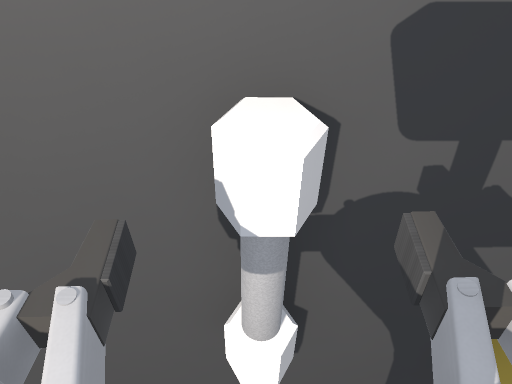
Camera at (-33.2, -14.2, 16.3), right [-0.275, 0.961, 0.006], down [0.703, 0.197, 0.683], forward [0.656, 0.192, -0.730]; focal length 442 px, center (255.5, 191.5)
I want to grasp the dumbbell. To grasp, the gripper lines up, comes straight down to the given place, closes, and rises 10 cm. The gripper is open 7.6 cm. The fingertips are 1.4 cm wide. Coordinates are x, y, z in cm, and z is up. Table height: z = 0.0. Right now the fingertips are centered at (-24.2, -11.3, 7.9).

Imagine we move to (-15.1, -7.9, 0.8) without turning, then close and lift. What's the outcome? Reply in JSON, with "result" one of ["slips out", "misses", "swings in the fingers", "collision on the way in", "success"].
{"result": "success"}

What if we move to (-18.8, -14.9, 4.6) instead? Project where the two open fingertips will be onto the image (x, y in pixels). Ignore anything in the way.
(45, 244) and (233, 239)

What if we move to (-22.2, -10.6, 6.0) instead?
(156, 234) and (374, 229)

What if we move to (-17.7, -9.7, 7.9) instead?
(156, 348) and (352, 344)

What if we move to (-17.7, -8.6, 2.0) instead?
(198, 238) and (353, 235)

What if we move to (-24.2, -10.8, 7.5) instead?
(150, 230) and (409, 224)

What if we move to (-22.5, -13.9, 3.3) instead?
(80, 159) and (282, 154)

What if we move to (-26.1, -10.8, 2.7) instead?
(180, 89) and (401, 83)

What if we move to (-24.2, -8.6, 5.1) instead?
(227, 189) and (449, 183)
